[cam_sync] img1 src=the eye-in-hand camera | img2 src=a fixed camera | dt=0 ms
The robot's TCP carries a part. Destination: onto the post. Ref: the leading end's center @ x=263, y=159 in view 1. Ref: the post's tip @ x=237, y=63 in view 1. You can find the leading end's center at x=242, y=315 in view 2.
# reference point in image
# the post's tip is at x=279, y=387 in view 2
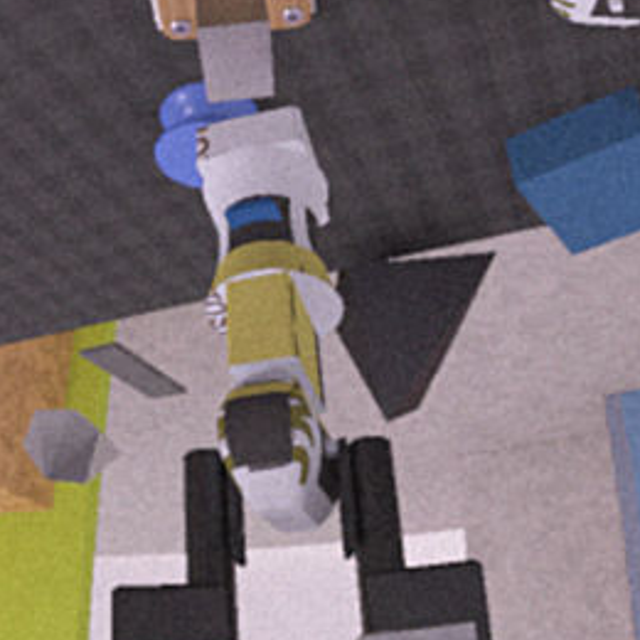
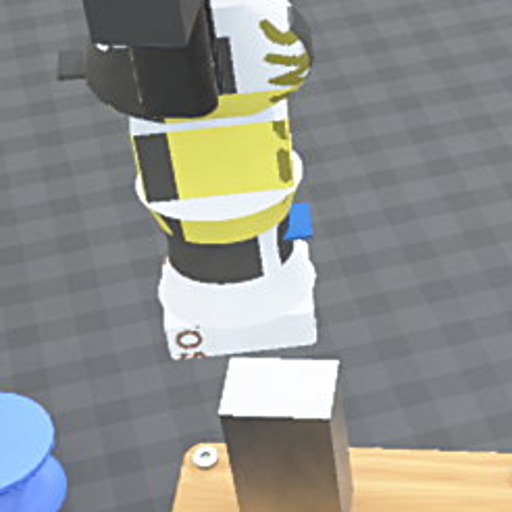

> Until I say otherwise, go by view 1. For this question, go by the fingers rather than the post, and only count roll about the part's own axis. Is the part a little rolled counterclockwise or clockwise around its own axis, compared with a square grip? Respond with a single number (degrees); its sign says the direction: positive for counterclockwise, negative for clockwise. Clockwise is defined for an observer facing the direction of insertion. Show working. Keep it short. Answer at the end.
Across its leading end, its midline runs from x=215, y=169 to x=312, y=149
Square in the fingers, that would run from x=213, y=163 to x=313, y=156
So it's rolled about 12° counterclockwise
Final answer: +12

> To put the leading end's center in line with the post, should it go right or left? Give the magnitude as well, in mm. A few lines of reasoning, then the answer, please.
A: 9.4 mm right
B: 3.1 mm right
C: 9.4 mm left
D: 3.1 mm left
Leading end at x=263, y=159, post at x=237, y=63
Gap along the axis ≈ 25.2 mm
Pushed straight on, it lands at x=252, y=75
Its miss has a component of 13.8 px right
Scale that way ≈ 4.49 px/mm
Offset = 13.8 / 4.49 = 3.1 mm
Final answer: D

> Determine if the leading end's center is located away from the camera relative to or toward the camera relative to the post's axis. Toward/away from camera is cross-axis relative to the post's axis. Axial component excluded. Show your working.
View 1: leading end at x=263, y=159, post at x=237, y=63
View 2: leading end at x=242, y=315, post at x=279, y=387
Let g be the gap along the axis, d the offset away from view 1's camera, and s the offset to the right in view 1
s ≈ 3.1 mm
In view 1 it looks 20.2 mm out along the axis: 0.68 g + 0.73 d - 0.01 s = 20.2
In view 2 it looks -4.8 mm across the axis (right is positive): -0.97 d - 0.24 s = -4.8
Solving: g = 25.3 mm, d = 4.2 mm
Final answer: Away

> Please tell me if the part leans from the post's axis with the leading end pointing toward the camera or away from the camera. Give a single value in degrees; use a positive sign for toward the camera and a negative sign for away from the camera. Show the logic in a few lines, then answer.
If it were straight, the part would be seen about 50° from end-on
It's seen about 50° from end-on
Its rear end leans 50 - 50 = 0°
Final answer: 0

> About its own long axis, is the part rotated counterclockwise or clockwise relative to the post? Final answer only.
Counterclockwise

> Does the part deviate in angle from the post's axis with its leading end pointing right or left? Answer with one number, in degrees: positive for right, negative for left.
+3
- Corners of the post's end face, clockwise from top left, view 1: x=196, y=28, x=269, y=20, x=273, y=95, x=208, y=102
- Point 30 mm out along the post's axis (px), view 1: x=249, y=166
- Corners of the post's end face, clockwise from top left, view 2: x=231, y=357, x=338, y=361, x=329, y=418, x=219, y=414
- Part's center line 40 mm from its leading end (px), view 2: x=216, y=156
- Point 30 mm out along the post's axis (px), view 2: x=262, y=287
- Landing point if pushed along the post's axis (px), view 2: x=257, y=398
